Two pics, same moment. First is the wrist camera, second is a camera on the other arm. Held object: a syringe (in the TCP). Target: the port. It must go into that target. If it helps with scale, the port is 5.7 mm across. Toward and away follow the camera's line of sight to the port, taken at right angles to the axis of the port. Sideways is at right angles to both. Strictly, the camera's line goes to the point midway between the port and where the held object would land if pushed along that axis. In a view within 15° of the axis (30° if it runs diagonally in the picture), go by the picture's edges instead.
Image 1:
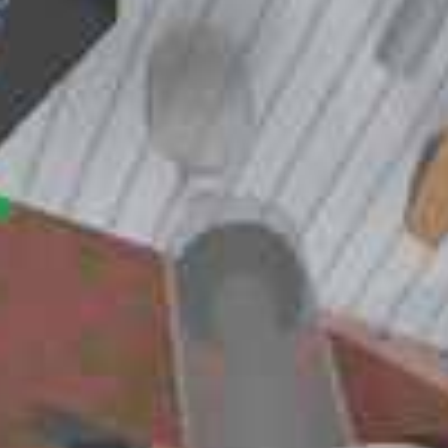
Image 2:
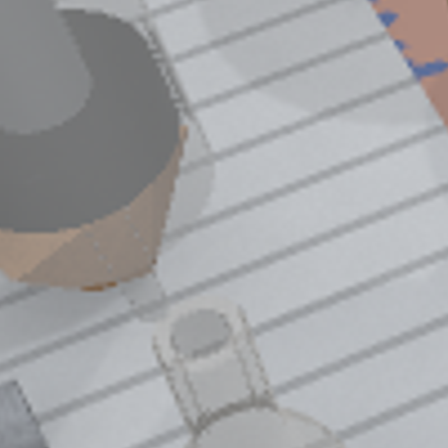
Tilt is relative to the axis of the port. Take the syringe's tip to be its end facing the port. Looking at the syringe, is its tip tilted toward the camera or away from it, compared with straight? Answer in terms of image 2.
toward
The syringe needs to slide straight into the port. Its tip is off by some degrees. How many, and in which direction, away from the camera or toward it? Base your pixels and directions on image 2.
2.0 degrees, toward the camera.
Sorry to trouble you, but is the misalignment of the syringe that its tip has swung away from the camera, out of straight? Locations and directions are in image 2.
No
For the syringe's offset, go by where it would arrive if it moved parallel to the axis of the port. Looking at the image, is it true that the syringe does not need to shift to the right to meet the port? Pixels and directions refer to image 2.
No
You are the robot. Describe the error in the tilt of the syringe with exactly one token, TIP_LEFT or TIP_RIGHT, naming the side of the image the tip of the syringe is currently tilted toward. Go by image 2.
TIP_RIGHT
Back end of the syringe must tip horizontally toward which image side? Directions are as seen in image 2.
Right
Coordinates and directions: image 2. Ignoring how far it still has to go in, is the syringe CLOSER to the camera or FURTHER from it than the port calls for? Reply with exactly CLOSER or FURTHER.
FURTHER
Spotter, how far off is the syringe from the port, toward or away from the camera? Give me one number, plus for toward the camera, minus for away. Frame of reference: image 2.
-1.9 mm
